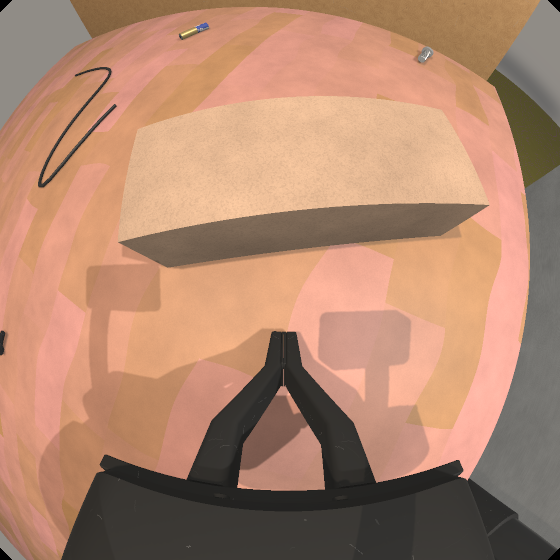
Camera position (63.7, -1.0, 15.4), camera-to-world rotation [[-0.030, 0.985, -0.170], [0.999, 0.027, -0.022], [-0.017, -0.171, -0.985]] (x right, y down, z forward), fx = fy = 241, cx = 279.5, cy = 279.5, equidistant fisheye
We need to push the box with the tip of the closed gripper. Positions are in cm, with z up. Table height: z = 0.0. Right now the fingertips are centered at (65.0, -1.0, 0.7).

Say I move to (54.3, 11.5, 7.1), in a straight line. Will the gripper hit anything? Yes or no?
Yes
